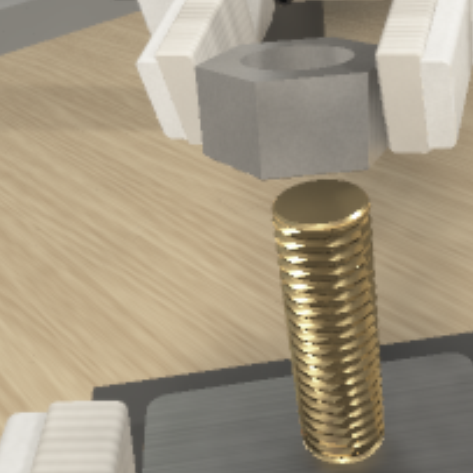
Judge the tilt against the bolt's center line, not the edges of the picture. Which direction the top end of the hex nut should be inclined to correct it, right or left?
It should be inclined to the left.
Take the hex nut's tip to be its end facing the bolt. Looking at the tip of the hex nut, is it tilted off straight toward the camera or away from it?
Toward
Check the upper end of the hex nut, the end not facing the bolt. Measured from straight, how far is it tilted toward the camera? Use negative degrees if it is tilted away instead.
-6.6°
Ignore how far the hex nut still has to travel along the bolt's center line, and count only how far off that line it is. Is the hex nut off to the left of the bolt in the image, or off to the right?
It's off to the left.
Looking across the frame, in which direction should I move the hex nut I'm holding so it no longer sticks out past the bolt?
To the right.
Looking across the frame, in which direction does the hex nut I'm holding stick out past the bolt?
To the left.
